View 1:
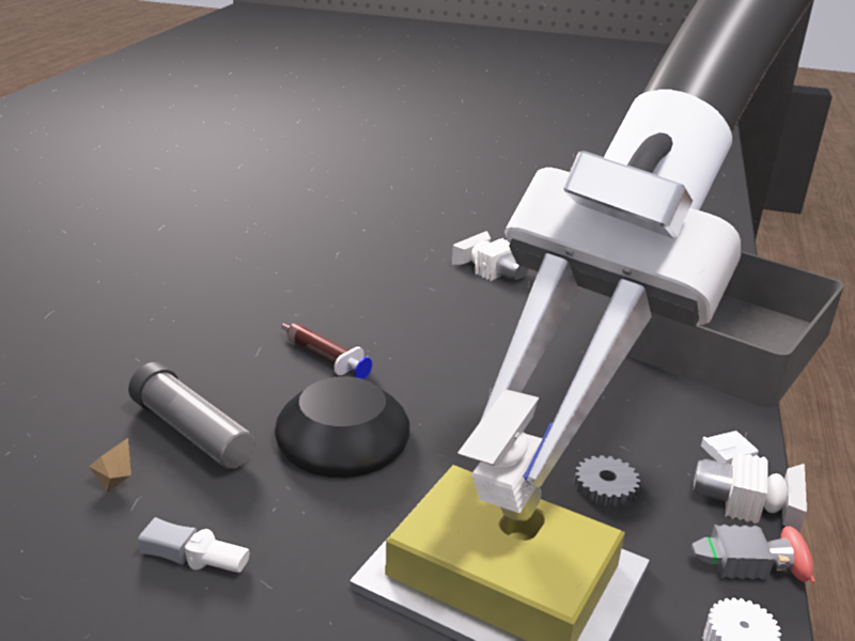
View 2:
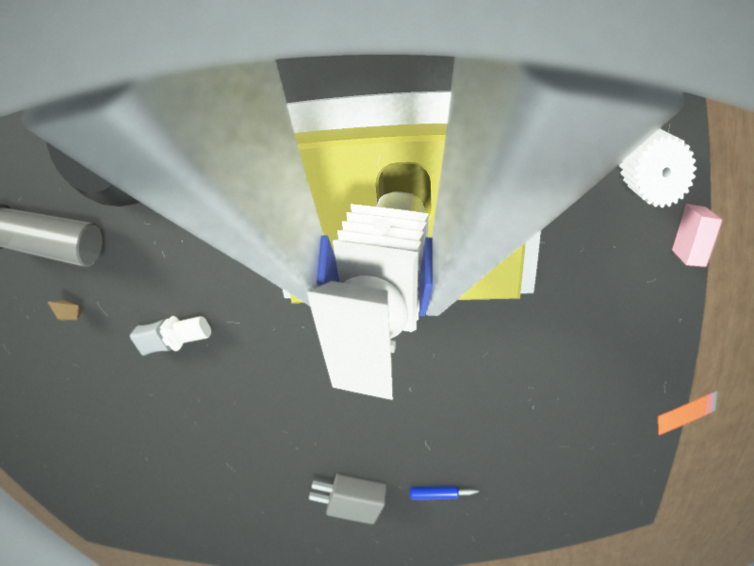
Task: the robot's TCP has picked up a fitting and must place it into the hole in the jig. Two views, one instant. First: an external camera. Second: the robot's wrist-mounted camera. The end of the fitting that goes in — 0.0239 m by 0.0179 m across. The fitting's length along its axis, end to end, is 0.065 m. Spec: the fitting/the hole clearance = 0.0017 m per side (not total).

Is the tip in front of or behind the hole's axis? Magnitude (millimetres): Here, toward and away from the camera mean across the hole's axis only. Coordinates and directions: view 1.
2.0 mm in front
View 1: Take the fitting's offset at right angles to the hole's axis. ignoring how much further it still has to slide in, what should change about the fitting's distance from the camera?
make it farther
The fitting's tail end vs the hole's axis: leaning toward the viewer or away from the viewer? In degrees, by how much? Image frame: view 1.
10° toward
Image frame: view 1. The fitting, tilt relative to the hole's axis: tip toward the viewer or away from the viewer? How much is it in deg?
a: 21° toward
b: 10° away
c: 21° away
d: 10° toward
b
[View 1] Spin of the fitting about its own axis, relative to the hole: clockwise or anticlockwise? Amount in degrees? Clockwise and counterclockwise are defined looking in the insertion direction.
5° clockwise
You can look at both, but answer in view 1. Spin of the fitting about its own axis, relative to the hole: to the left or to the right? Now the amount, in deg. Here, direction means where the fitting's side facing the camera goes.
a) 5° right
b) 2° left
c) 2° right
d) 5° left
d
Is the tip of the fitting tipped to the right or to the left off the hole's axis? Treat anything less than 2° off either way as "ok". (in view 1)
right
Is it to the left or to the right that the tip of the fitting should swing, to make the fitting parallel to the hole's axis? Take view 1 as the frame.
left
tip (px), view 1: [522, 506]
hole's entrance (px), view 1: [523, 521]
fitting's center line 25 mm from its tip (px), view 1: [514, 476]
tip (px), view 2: [403, 213]
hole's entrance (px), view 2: [405, 196]
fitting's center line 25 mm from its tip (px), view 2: [388, 257]
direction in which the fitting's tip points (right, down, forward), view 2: [0.24, -0.73, 0.64]
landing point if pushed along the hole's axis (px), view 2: [404, 201]
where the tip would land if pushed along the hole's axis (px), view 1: [520, 523]
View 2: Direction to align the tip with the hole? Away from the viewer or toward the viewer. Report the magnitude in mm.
2.2 mm toward
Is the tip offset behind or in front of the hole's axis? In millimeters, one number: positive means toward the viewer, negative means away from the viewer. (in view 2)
-2.2
